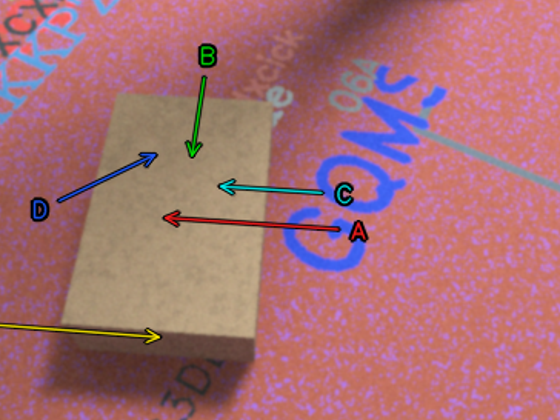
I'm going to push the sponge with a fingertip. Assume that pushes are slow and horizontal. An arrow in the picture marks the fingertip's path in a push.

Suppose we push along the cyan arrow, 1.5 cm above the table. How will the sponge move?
It slides, and turns counterclockwise by about 10° (seen from above).
